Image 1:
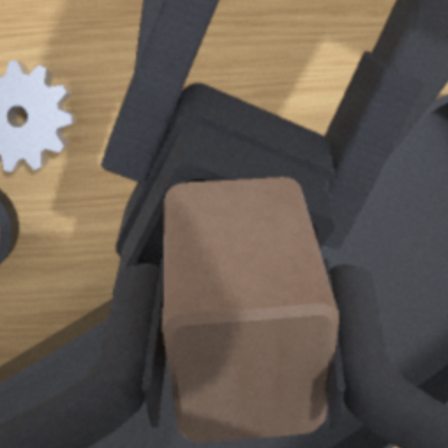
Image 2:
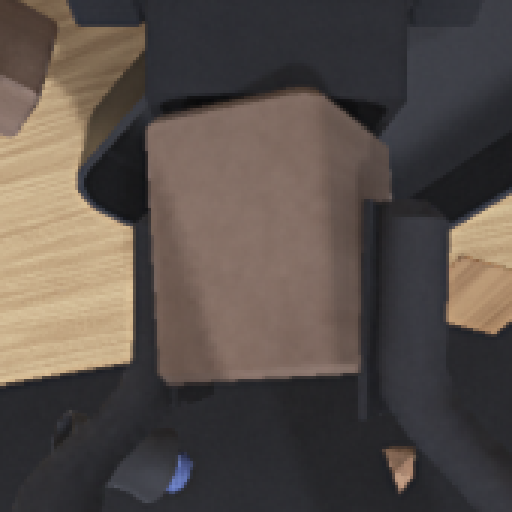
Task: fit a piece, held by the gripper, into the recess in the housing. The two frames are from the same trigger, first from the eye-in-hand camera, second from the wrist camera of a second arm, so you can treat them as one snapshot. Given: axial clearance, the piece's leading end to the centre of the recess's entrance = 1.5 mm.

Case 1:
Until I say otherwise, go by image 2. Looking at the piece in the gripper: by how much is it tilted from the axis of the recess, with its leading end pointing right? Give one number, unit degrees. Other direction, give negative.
-4
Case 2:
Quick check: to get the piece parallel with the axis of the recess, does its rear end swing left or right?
left
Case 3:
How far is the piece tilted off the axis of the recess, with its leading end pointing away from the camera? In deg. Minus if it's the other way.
4
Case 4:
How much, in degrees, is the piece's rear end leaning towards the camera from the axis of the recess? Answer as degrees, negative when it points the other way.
4
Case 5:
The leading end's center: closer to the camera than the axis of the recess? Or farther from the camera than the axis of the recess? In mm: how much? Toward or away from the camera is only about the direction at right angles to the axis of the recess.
closer, 6 mm
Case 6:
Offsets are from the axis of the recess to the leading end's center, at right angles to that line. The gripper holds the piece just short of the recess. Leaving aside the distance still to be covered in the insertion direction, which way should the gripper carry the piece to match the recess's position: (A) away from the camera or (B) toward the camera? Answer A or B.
A
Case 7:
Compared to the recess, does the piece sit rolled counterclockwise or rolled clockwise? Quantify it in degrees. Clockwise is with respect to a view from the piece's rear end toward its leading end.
counterclockwise, 26 deg
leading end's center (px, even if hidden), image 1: (234, 246)
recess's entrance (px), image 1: (217, 264)
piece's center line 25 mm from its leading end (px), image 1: (250, 364)
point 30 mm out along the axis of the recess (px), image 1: (210, 411)
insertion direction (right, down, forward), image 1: [-0.01, -0.47, 0.88]
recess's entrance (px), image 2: (270, 130)
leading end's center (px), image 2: (274, 132)
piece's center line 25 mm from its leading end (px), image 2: (286, 343)
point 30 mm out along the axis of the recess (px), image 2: (266, 369)
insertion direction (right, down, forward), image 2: [0.02, -1.00, -0.05]
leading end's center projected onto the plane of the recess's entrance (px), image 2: (274, 119)
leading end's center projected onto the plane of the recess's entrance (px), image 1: (234, 240)
